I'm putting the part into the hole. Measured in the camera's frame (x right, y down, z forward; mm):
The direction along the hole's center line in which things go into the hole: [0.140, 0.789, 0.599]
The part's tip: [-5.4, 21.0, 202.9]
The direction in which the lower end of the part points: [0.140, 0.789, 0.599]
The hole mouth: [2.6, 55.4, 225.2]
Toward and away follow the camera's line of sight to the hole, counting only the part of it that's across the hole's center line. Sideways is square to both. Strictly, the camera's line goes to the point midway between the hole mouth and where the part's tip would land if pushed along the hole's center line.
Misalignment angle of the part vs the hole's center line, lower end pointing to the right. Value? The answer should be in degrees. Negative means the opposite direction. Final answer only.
0
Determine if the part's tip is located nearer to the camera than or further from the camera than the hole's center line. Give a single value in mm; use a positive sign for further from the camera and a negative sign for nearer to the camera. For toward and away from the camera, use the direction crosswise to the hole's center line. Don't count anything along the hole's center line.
3.3
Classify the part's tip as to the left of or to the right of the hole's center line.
left
